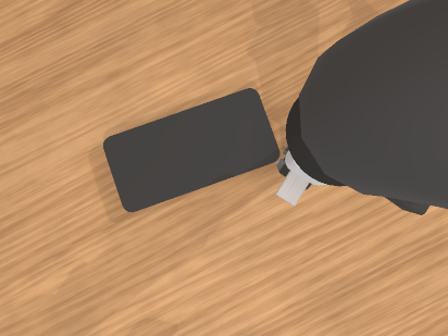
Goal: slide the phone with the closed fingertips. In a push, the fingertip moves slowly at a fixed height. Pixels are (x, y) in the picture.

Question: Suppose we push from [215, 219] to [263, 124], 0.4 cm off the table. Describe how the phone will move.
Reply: It slides, and turns counterclockwise by about 25° (seen from above).
